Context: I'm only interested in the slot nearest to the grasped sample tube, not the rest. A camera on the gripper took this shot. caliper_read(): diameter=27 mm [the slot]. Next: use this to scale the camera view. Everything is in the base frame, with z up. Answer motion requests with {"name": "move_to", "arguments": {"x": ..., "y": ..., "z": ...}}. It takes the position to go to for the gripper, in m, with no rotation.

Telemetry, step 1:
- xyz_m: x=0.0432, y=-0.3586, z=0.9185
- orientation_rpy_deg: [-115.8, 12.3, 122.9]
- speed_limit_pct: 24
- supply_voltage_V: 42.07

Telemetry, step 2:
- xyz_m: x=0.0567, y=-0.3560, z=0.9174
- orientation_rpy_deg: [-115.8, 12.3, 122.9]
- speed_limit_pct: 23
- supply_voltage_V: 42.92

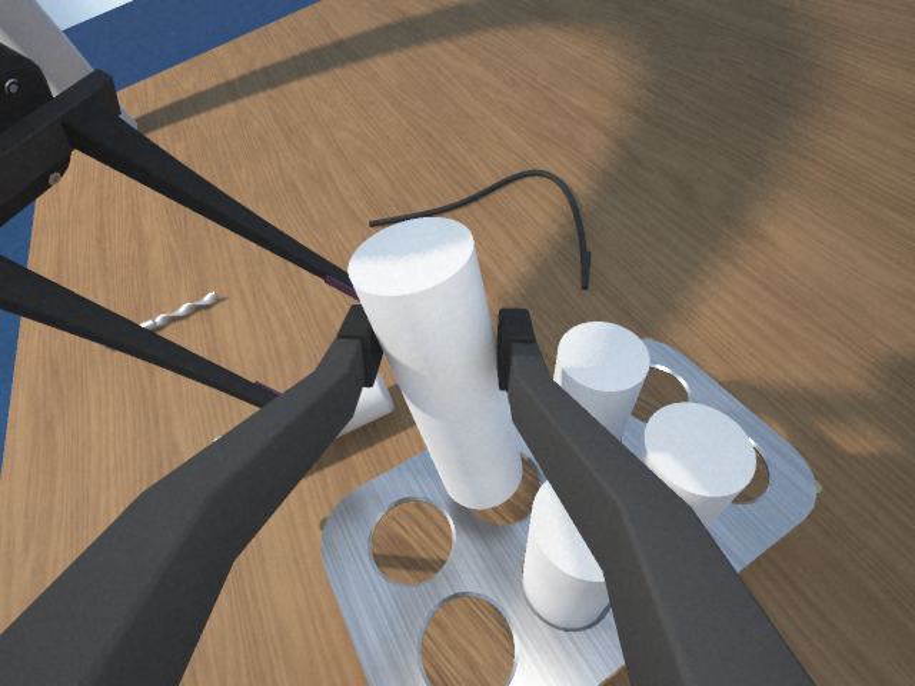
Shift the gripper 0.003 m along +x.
{"name": "move_to", "arguments": {"x": 0.0597, "y": -0.3560, "z": 0.9174}}
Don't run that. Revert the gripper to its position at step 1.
{"name": "move_to", "arguments": {"x": 0.0432, "y": -0.3586, "z": 0.9185}}
